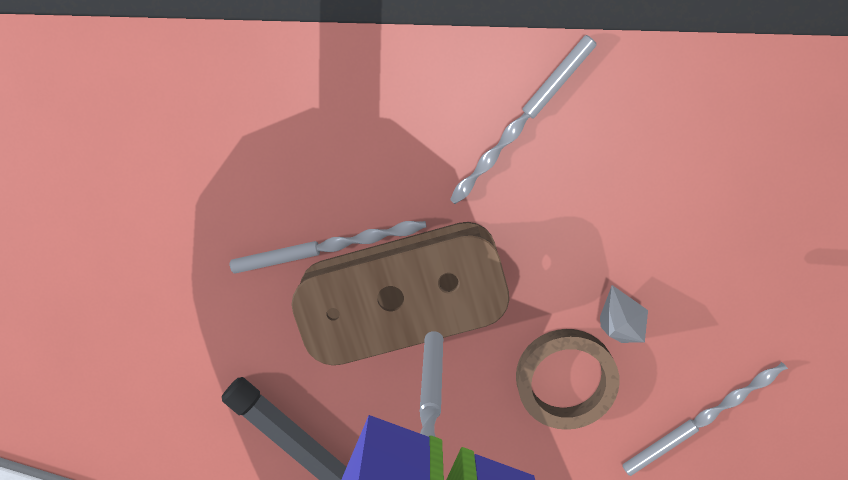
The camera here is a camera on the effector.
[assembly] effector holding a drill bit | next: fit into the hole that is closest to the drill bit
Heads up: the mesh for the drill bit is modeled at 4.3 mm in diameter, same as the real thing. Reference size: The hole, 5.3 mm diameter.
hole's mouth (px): [448, 283]
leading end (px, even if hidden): [434, 338]
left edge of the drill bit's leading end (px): [426, 338]
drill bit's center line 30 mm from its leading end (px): [429, 424]
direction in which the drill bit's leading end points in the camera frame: [0.04, -0.45, 0.89]
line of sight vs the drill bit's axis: 34 degrees
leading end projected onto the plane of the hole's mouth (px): [432, 286]

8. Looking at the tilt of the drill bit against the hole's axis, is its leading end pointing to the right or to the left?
right

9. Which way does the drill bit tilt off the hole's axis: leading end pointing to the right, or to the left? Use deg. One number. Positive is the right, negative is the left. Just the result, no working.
3

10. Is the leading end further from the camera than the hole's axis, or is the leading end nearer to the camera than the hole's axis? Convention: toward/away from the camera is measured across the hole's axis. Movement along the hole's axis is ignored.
further

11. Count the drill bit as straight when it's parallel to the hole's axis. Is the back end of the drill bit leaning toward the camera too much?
No

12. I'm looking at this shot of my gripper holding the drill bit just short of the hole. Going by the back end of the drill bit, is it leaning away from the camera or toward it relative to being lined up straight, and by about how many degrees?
Away from the camera, 12°
